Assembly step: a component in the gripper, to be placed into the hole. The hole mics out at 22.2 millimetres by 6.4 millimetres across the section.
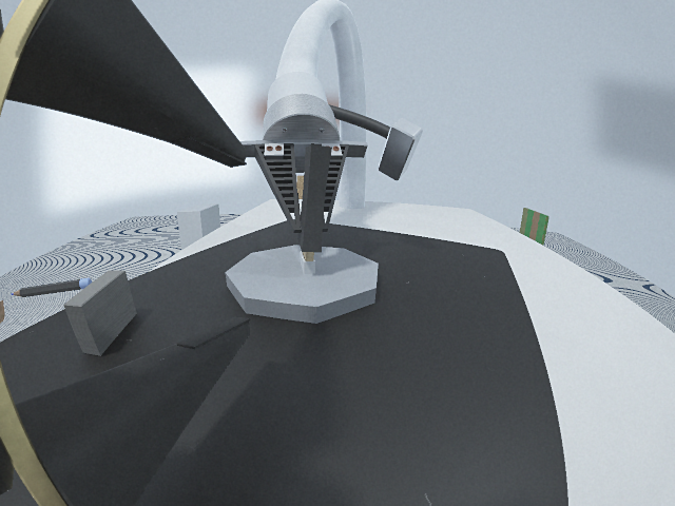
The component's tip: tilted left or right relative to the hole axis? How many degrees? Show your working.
Tip at [307, 256]
50 mm back along its center line: [313, 191]
If it were straight, that would be at [307, 191]
The difference has a component of 5.8 px right
At about 1.38 px/mm, that's 5.8 / 1.38 = 4.2 mm
Its rear end leans asin(4.2 / 50) = 5° that way, so its tip points left
Answer: left, 5°
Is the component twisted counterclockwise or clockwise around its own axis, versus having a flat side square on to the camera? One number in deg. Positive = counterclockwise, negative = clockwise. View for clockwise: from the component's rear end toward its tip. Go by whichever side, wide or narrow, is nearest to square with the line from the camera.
9
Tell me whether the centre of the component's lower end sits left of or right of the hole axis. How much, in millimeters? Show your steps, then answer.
Tip at [307, 256], hole at [307, 255]
Gap along the axis ≈ 0.5 mm
Pushed straight in, it lands at [307, 257]
Its miss has a component of 0.3 px right
Scale that way ≈ 1.29 px/mm
Offset = 0.3 / 1.29 = 0.2 mm
Answer: right, 0.2 mm
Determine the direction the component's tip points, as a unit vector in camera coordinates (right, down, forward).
[-0.11, 0.94, 0.33]
